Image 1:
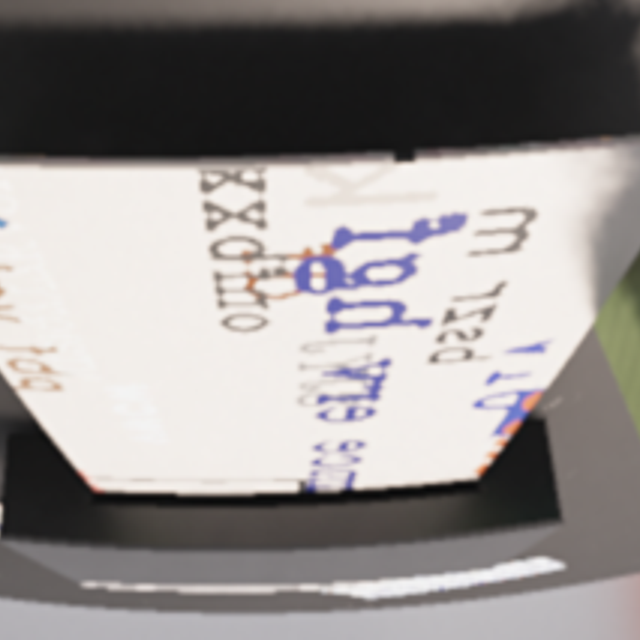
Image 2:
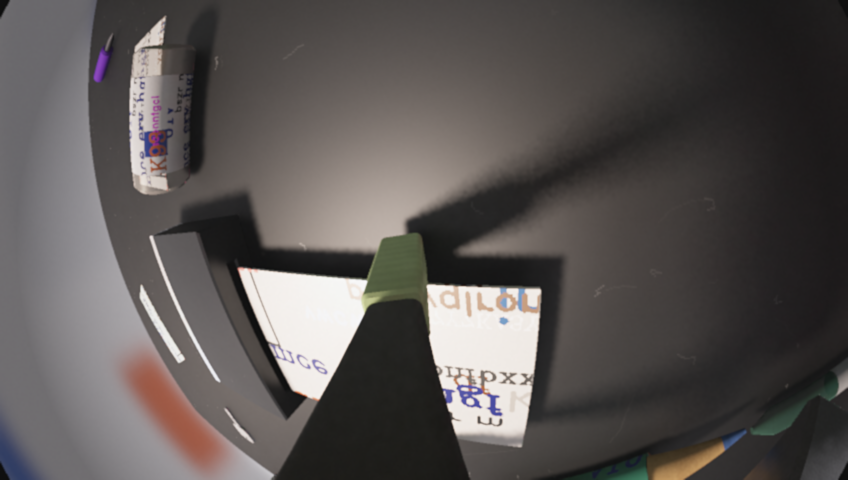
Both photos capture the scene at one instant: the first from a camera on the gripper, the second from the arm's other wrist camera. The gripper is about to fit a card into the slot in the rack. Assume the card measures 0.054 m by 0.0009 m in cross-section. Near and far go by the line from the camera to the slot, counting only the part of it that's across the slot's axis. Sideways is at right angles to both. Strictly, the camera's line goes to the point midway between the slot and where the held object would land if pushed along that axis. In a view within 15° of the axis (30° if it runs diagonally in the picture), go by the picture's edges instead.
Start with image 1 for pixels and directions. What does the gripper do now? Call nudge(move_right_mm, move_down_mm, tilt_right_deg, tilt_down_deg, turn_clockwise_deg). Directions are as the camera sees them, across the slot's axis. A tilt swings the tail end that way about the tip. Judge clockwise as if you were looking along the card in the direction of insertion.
nudge(-0.3, 0.1, -1, 1, 0)
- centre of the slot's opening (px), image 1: x=284, y=492
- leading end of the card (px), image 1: x=286, y=487
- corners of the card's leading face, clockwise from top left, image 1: x=105, y=483, x=466, y=472, x=467, y=477, x=105, y=489
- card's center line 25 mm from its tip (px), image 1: x=287, y=442
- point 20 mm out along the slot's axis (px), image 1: x=281, y=461
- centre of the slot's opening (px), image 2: x=260, y=334
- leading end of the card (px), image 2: x=266, y=336
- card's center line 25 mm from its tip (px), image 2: x=317, y=352
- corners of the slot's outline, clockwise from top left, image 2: x=228, y=264, x=235, y=260, x=291, y=386, x=286, y=391
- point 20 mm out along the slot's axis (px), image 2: x=297, y=345
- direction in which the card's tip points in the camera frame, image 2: [-0.93, 0.00, 0.37]
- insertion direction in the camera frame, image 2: [-0.92, 0.01, 0.39]
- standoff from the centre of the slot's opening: 3.2 mm
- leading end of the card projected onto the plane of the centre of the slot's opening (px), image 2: x=261, y=334
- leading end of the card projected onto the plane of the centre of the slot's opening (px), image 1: x=286, y=492
